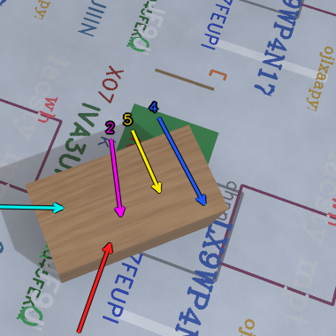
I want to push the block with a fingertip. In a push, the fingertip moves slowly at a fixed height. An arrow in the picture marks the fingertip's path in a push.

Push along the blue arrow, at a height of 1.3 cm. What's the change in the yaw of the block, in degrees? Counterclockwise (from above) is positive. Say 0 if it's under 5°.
-38
